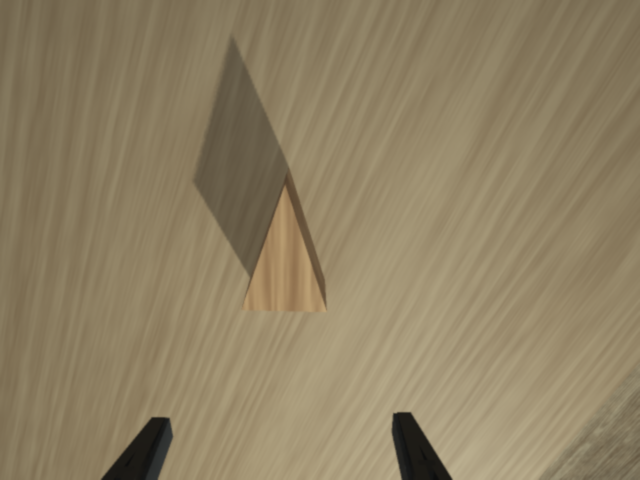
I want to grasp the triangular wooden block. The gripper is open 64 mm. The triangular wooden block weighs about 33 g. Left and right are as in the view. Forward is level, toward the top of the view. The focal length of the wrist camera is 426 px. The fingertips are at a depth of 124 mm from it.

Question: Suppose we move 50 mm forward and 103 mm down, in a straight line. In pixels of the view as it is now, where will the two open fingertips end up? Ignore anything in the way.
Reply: [223, 169] and [360, 168]

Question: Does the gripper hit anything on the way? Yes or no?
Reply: No
